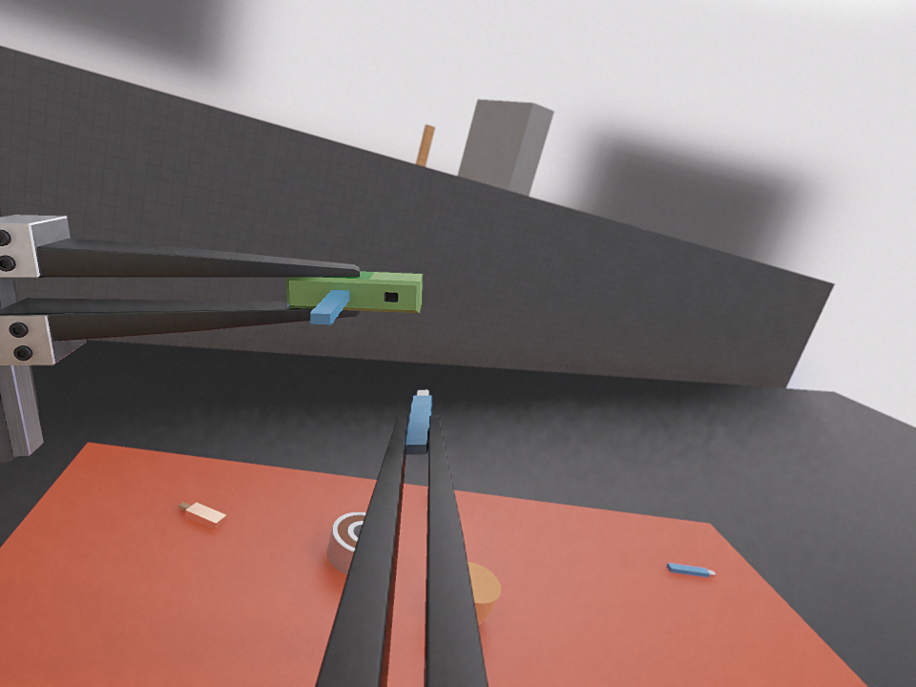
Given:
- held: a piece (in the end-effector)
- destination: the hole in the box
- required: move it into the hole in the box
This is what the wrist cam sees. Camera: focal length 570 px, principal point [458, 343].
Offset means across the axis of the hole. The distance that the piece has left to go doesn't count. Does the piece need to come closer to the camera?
Yes.

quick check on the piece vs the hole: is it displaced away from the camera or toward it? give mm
away from the camera, 29.0 mm

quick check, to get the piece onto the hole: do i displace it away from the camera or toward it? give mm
toward the camera, 29.0 mm

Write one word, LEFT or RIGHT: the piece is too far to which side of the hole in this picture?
RIGHT

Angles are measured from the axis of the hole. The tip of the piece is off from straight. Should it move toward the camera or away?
away

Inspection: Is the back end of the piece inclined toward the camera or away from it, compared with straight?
The back end is inclined 3° away from the camera.

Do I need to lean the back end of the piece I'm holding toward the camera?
Yes.
